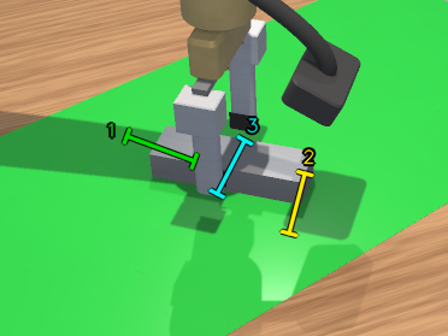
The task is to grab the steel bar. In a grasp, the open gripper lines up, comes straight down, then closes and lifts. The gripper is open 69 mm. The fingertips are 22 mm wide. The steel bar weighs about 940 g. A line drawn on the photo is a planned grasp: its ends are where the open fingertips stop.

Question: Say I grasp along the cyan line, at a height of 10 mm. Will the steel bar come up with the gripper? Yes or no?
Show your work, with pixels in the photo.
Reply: Open fingertips: (217, 193) and (244, 140)
Way in: clear.
The fingers overlap it by 14 mm from their tips.
Width at the pads: 38 mm
Once gripped, the pads press on it head-on.
Weight: about 940 g
Center of mass: (232, 164), 1 mm horizontally from the middle of where it's gripped
The pads can hold that.
Answer: Yes
